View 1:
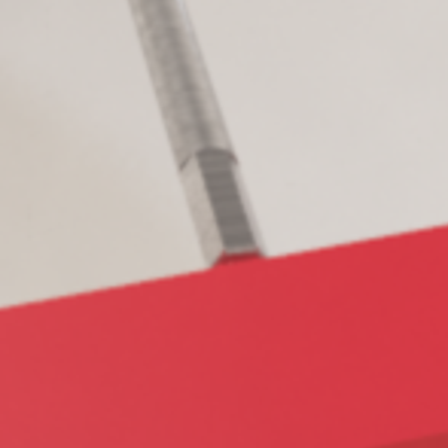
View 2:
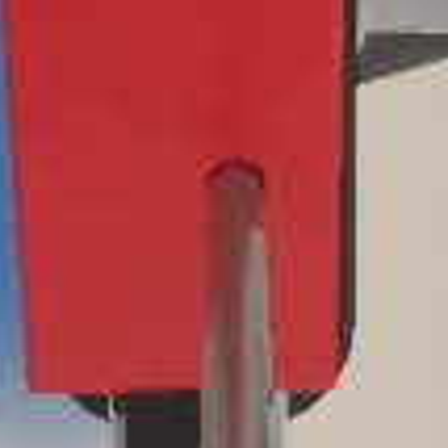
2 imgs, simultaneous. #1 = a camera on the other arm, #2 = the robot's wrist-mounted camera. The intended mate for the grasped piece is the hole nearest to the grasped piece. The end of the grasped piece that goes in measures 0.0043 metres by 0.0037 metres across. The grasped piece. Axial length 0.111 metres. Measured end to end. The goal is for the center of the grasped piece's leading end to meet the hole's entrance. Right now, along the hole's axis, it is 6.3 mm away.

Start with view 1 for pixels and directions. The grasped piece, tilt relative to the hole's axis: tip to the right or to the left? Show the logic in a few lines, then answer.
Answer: Tip at (240, 270)
20 mm back along its center line: (182, 83)
If it were straight, that would be at (192, 79)
The difference has a component of 11.2 px to the left
At about 13.69 px/mm, that's 11.2 / 13.69 = 0.8 mm
Its rear end leans asin(0.8 / 20) = 2° that way, so its tip points to the right
So: Right
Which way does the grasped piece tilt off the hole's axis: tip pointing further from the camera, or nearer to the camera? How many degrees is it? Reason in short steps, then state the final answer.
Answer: Tip at (240, 270)
20 mm back along its center line: (182, 83)
If it were straight, that would be at (192, 79)
The difference has a component of 1.4 px further from the camera
At about 10.79 px/mm, that's 1.4 / 10.79 = 0.1 mm
Its rear end leans asin(0.1 / 20) = 0° that way
So: 0°
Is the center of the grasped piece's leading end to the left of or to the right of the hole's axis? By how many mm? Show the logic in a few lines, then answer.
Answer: Tip at (240, 270), hole at (224, 346)
Gap along the axis ≈ 6.3 mm
Pushed straight in, it lands at (258, 340)
Its miss has a component of 34.5 px to the right
Scale that way ≈ 16.1 px/mm
Offset = 34.5 / 16.1 = 2.1 mm
So: 2.1 mm right
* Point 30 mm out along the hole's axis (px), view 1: (156, 53)
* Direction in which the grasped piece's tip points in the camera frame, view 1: [0.30, 0.72, -0.63]
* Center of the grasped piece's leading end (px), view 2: (235, 191)
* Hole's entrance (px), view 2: (236, 188)
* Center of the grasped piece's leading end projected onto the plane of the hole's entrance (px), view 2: (235, 160)
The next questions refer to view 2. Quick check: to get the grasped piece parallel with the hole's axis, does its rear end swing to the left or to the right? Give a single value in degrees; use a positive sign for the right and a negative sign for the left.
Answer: +1
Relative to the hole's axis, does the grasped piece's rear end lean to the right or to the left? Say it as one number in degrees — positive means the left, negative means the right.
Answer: +1
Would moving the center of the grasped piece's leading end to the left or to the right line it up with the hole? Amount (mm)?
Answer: 0.0 mm
